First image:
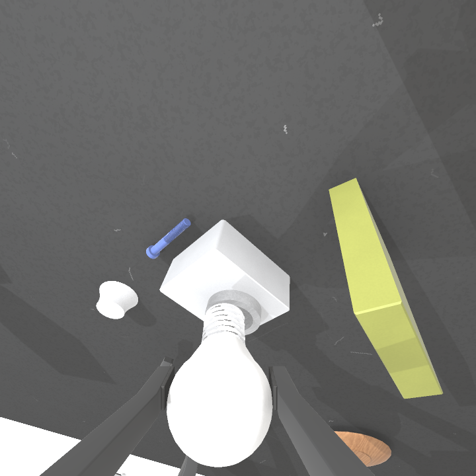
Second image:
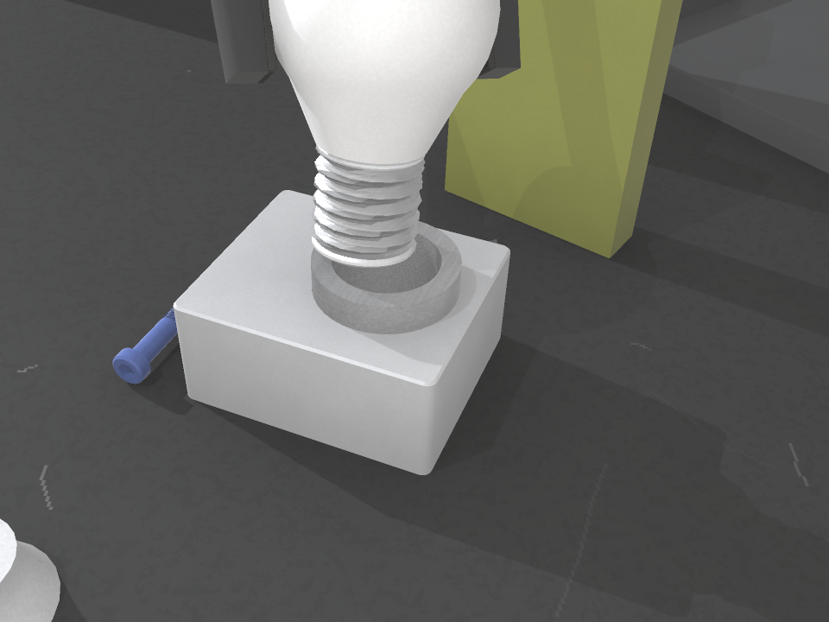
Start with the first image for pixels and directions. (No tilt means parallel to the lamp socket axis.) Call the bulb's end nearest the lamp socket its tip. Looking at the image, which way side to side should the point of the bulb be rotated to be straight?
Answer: Right
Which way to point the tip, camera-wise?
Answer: Toward the camera.
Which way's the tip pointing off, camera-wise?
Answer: Away from the camera.
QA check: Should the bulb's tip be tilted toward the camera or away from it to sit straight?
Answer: The tip should be tilted 9° toward the camera.
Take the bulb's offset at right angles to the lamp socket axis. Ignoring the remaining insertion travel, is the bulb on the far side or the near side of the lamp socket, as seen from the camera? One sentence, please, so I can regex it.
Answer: It is on the near side.
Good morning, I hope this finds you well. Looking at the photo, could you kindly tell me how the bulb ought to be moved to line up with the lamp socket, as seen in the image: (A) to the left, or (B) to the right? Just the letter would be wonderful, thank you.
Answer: B
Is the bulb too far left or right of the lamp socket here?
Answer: left
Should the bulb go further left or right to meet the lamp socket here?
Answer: right
